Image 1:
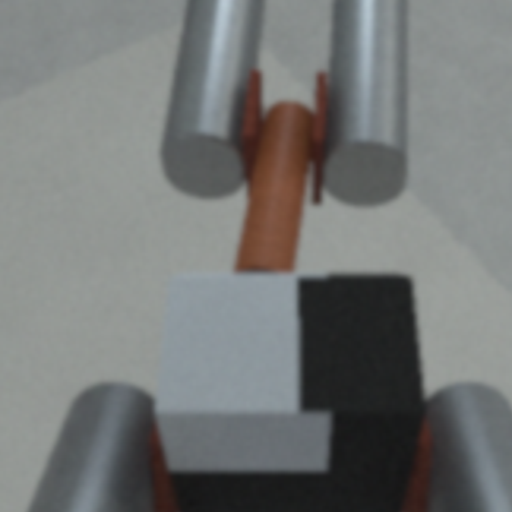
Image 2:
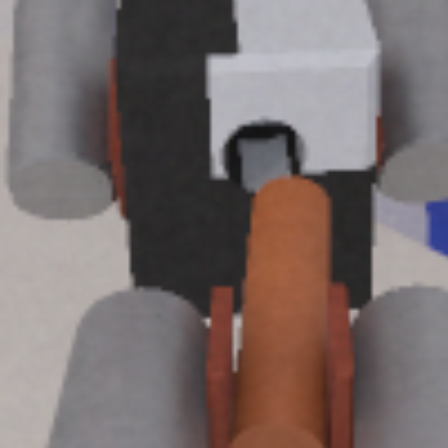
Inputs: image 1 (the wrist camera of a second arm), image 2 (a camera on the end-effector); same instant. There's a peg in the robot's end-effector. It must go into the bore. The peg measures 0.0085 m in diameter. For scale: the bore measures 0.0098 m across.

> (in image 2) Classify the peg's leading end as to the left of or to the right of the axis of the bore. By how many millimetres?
2.3 mm right

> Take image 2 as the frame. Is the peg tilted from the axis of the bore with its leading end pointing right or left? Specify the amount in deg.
7° right

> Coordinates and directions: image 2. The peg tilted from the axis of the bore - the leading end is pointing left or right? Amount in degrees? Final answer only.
7° right

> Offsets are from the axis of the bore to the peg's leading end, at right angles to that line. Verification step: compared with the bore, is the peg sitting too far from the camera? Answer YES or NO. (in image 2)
YES

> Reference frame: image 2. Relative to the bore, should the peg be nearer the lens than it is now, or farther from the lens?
Nearer
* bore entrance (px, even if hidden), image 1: [278, 323]
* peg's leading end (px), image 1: [261, 287]
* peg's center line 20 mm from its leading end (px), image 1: [279, 185]
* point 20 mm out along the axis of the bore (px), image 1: [279, 208]
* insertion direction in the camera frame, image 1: [0.00, 0.78, -0.63]
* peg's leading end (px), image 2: [291, 207]
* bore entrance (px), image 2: [264, 156]
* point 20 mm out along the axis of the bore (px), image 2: [276, 263]
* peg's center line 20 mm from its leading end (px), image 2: [284, 335]
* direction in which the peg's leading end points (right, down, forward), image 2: [0.05, -0.54, 0.84]
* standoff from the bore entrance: 7.4 mm
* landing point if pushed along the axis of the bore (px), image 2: [286, 170]
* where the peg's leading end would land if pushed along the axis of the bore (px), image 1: [260, 332]

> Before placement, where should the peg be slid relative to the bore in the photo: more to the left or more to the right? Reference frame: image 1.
It should be slid more to the right.

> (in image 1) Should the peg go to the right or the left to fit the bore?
It should go to the right.
